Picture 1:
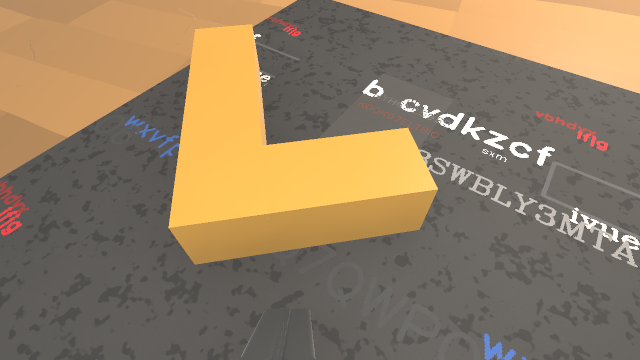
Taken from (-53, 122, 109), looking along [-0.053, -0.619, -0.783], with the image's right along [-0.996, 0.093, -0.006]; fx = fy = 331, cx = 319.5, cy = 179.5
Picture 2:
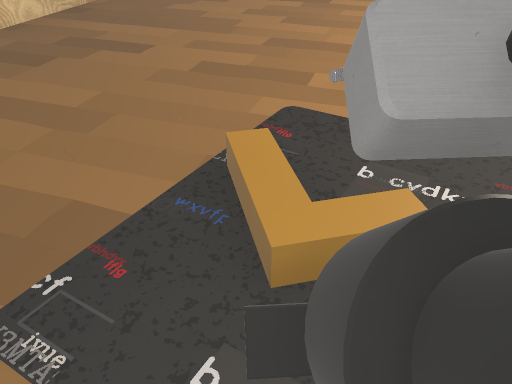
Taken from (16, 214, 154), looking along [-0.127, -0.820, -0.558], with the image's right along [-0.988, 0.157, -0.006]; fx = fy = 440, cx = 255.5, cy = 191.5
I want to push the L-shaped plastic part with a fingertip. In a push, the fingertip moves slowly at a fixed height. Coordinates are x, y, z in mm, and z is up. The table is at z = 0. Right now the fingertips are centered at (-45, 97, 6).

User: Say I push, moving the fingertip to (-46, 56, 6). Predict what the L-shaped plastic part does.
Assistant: It slides along with almost no turn.

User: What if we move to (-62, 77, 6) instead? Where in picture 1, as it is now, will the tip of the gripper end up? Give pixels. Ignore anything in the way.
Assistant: (337, 264)

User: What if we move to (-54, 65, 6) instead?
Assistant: (310, 235)

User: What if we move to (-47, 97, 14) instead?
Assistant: (292, 326)
